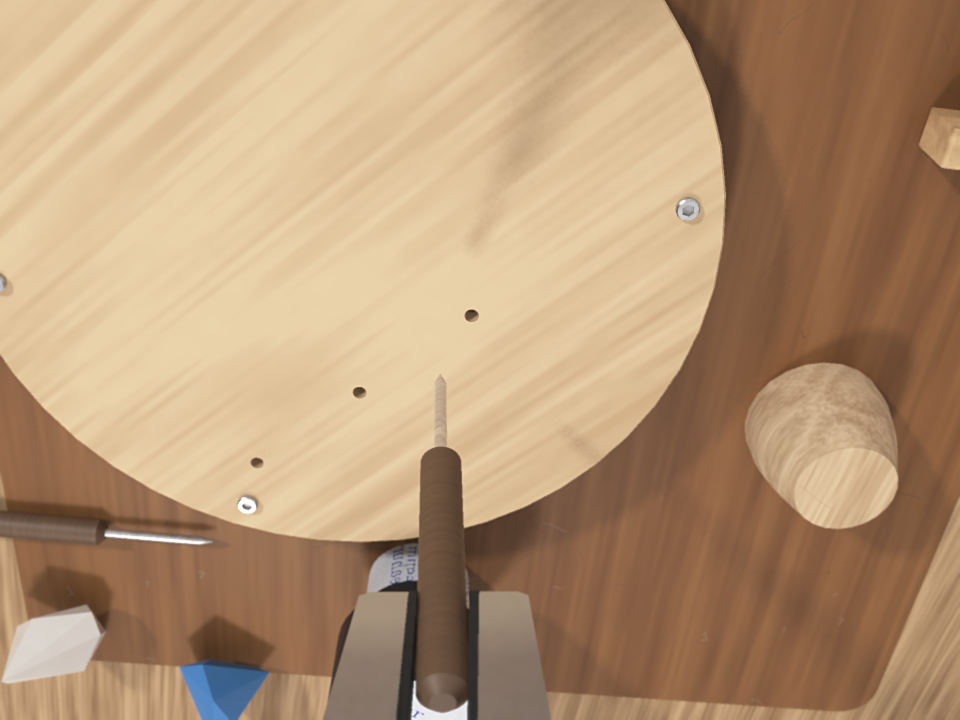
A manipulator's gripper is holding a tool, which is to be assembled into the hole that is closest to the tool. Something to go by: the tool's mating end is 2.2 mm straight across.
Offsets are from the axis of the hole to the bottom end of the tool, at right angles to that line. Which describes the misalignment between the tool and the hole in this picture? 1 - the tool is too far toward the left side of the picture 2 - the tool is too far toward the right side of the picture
1

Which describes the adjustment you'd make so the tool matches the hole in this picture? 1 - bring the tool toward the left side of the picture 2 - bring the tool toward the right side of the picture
2

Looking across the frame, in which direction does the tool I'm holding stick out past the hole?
To the left.

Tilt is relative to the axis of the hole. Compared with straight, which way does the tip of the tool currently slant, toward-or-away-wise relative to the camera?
Away from the camera

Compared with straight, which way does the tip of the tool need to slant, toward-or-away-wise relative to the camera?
Toward the camera

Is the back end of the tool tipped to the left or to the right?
right
